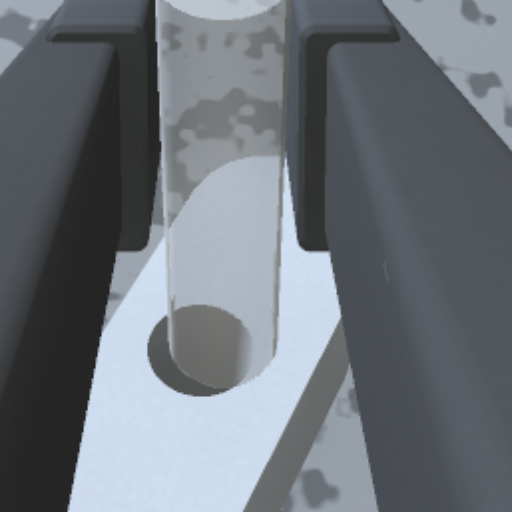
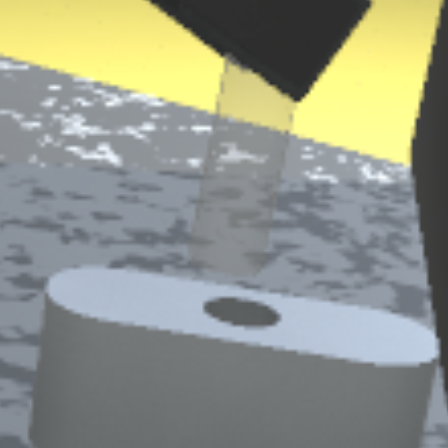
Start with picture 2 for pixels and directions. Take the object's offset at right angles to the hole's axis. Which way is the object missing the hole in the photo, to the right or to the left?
It's missing it to the left.
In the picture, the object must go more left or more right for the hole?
More right
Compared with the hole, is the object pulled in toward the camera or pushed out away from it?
Pulled in
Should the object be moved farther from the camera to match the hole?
Yes
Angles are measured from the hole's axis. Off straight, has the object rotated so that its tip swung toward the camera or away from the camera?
Toward the camera
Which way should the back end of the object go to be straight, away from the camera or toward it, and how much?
Toward the camera, 4 degrees.
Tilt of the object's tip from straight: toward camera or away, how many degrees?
Toward, 4°
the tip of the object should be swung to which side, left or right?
right
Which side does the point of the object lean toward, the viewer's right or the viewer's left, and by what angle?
The viewer's left, 2°
